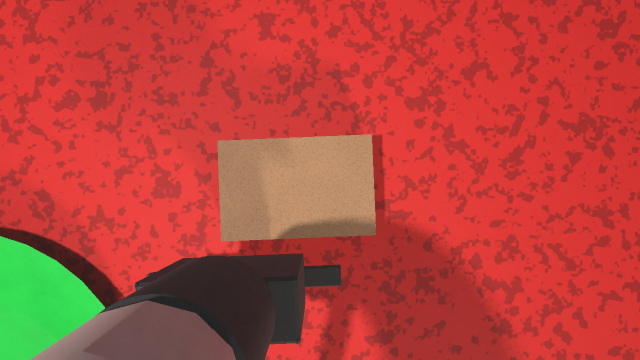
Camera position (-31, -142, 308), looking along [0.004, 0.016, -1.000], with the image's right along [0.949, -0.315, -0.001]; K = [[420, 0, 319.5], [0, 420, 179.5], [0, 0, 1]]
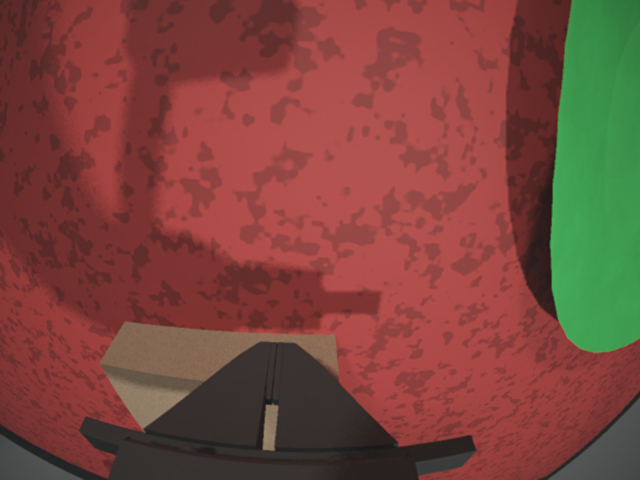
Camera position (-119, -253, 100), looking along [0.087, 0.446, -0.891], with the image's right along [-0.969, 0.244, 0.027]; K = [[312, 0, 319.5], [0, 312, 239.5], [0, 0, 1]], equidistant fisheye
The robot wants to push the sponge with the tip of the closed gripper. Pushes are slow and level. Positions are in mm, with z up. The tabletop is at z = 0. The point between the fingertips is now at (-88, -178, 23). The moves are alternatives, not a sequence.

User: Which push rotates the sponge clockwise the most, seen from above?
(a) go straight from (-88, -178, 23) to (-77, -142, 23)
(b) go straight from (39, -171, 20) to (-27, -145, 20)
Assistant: (a)
